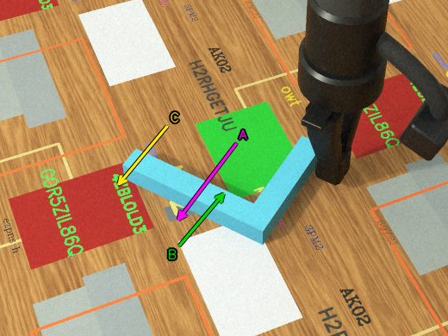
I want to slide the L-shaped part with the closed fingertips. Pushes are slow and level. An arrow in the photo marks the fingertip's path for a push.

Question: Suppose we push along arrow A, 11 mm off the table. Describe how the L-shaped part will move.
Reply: It slides, and turns counterclockwise by about 20° (seen from above).

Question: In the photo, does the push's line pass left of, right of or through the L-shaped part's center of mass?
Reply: Left of it

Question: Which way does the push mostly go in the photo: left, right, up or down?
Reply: down

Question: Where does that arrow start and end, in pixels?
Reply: From (236, 144) to (178, 218)
